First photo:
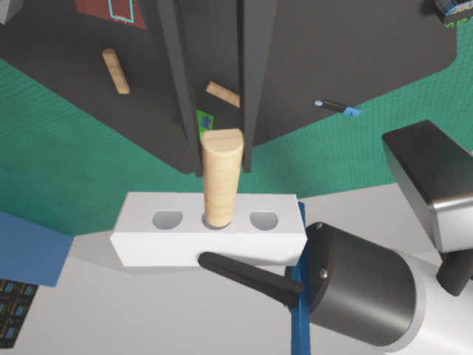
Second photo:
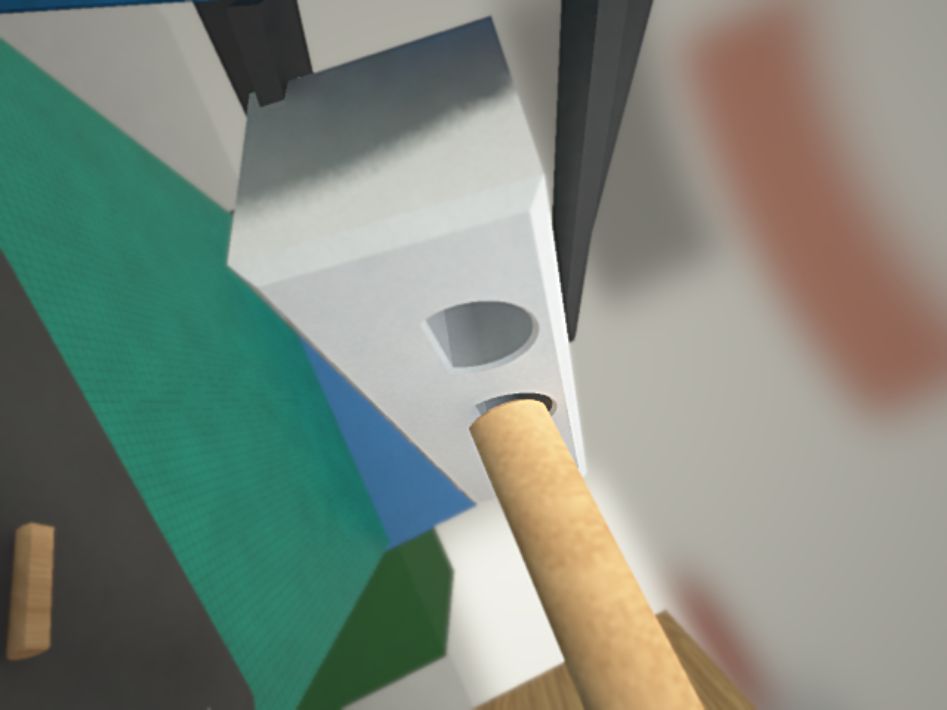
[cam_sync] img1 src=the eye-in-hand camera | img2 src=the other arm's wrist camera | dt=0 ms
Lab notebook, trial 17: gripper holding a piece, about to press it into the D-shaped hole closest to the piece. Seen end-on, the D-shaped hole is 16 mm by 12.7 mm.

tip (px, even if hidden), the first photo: (218, 214)
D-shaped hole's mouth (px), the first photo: (216, 217)
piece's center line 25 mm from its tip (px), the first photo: (220, 191)
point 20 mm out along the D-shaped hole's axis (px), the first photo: (216, 192)
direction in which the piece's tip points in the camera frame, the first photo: [-0.09, 0.57, 0.82]
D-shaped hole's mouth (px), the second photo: (508, 415)
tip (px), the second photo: (503, 423)
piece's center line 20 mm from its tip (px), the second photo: (554, 534)
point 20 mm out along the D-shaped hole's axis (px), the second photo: (532, 533)
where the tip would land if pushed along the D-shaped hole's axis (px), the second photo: (501, 414)
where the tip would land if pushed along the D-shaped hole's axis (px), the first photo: (218, 216)

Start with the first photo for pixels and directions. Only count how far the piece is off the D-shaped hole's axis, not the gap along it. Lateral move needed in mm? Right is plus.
-1.4 mm

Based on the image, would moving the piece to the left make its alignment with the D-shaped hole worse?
No

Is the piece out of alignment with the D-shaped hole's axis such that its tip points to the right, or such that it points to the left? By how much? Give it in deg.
1° left

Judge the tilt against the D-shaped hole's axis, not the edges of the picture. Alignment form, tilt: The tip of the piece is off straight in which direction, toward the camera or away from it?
The tip is off straight by 13° away from the camera.

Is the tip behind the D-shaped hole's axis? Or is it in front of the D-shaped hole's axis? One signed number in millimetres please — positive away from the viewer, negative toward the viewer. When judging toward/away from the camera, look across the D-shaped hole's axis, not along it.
1.0

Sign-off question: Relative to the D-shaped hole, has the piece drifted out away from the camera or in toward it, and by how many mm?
Out away from the camera, 1.0 mm

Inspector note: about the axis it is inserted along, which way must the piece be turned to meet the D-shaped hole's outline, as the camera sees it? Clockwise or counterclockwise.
clockwise

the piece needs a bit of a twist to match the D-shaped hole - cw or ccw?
cw
